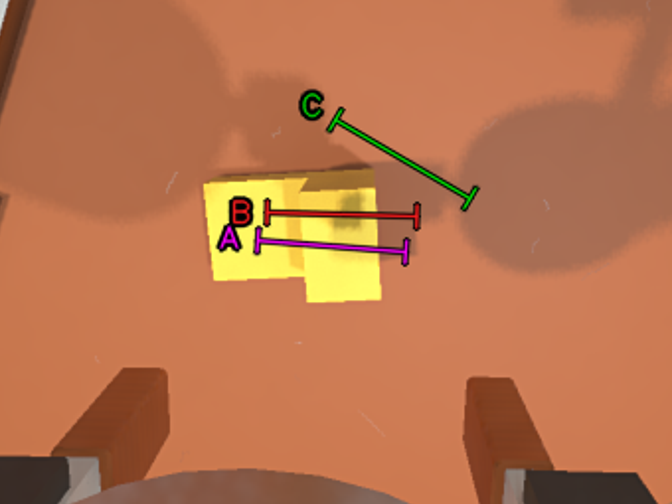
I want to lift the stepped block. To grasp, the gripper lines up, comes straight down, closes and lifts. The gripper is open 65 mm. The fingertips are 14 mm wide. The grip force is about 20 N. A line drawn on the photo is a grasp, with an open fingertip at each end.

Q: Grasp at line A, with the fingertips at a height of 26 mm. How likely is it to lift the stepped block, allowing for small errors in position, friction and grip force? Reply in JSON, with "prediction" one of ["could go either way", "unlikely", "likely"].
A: {"prediction": "likely"}
